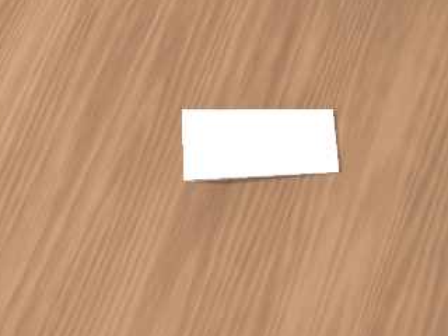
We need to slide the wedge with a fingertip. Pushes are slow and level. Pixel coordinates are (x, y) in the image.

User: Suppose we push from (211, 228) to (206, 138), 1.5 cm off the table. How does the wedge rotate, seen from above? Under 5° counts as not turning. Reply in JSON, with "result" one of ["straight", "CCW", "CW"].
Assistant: {"result": "CW"}

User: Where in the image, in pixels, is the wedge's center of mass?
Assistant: (243, 144)

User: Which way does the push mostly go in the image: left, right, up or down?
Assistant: up
